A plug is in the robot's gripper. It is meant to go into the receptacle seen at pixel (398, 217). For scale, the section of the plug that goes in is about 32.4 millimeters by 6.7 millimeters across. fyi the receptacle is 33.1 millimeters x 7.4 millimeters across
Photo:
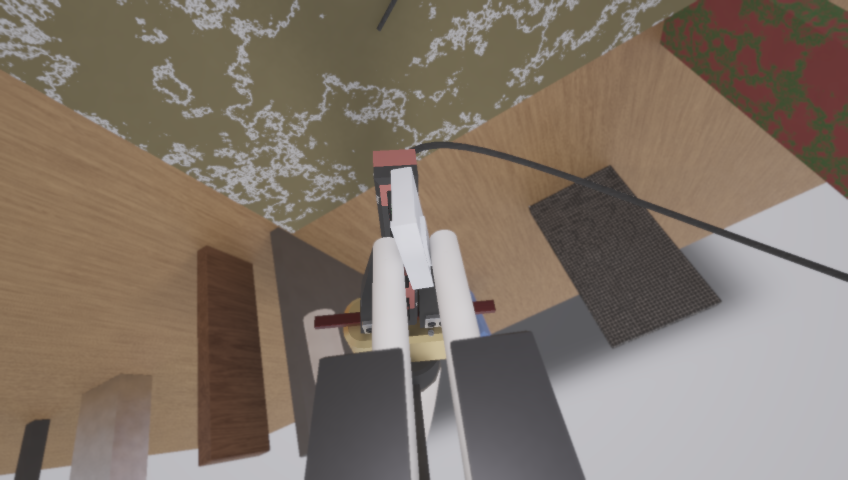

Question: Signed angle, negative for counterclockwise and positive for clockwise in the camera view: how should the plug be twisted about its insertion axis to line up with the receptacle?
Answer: 10°
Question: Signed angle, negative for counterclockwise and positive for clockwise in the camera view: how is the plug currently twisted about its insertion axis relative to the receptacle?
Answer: -10°
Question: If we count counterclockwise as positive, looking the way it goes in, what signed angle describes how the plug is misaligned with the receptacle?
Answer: 10°
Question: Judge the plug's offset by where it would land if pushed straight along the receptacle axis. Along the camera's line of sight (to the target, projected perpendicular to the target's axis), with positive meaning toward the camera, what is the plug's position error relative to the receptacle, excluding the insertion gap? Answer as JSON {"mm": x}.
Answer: {"mm": 20.6}
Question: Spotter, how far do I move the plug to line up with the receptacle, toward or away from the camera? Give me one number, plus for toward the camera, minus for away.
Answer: -20.6 mm
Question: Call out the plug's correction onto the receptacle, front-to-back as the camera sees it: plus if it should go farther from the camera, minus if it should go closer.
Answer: +20.6 mm
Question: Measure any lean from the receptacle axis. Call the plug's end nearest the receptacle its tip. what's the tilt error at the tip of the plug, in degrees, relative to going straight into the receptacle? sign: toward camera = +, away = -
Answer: -3°
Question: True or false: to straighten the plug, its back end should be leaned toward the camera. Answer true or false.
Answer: false
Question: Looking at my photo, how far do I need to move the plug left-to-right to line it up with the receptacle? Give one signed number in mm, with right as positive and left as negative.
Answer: -5.1 mm
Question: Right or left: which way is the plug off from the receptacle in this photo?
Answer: It's off to the right.
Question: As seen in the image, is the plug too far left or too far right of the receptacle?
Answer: Too far right
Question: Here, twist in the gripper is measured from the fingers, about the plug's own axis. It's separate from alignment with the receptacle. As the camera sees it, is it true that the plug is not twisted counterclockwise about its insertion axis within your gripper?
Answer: No
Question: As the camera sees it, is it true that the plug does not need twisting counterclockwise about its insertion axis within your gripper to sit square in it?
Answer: Yes
